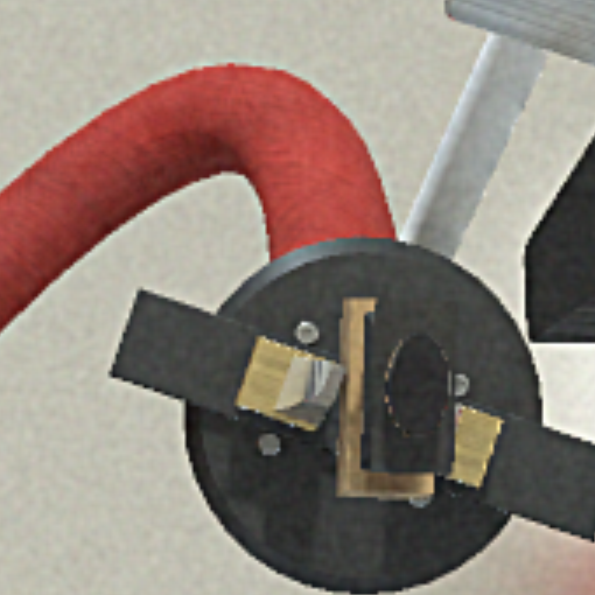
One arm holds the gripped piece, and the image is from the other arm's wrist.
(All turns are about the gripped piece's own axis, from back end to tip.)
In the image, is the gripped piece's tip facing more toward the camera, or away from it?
toward
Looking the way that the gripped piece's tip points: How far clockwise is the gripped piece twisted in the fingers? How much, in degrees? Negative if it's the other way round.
17
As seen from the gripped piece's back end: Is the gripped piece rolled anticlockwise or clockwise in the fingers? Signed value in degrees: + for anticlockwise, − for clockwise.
-17
